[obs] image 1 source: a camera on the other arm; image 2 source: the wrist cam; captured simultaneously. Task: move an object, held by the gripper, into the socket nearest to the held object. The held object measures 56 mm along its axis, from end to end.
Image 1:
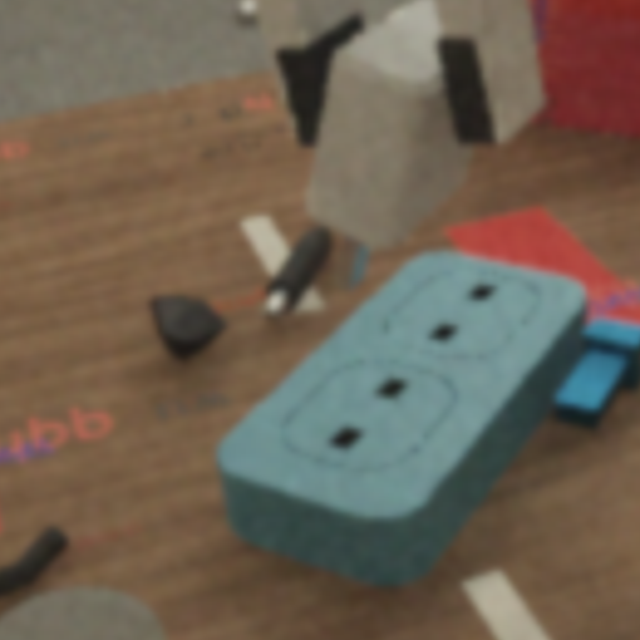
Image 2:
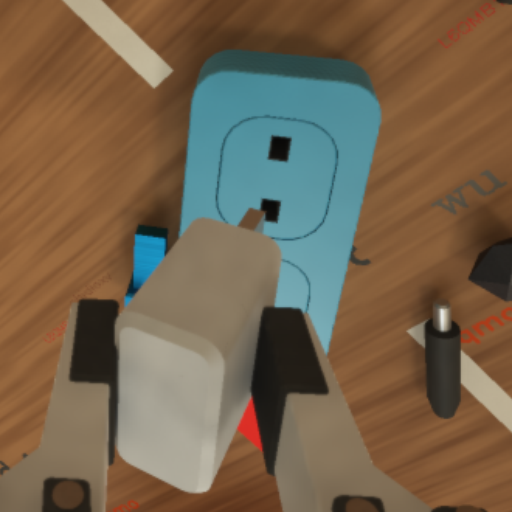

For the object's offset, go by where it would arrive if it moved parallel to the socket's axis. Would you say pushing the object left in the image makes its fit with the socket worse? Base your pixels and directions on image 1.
No
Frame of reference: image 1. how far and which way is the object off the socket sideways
4 mm right
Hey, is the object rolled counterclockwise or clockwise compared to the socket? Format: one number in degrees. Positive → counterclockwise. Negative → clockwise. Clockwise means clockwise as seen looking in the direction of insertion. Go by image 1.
1
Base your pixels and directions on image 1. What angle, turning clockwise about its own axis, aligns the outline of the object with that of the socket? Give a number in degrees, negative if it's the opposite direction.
1
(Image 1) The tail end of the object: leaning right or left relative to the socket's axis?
right
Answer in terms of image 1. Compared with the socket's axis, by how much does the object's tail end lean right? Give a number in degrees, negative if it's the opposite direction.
14
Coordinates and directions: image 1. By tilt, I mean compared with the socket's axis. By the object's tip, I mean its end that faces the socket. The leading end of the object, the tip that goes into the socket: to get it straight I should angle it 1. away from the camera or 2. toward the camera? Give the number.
2
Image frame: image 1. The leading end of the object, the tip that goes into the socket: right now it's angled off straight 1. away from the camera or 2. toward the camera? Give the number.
1
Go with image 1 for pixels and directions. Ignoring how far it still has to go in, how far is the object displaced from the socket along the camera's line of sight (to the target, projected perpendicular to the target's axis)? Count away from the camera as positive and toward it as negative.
-4 mm
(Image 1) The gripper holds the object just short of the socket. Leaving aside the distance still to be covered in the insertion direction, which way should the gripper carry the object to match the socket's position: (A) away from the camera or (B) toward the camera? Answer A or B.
A
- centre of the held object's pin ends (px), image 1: (372, 259)
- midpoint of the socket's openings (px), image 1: (369, 412)
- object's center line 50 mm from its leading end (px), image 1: (417, 61)
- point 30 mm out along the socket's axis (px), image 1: (359, 305)
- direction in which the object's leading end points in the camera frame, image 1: [-0.24, 0.84, 0.49]
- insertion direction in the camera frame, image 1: [0.01, 0.90, 0.43]
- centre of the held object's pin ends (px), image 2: (252, 256)
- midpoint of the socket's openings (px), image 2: (274, 180)
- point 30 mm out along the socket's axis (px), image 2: (273, 233)
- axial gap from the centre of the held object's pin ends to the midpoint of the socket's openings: 44 mm
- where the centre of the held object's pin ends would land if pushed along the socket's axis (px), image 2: (257, 174)
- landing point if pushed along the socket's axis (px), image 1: (386, 421)
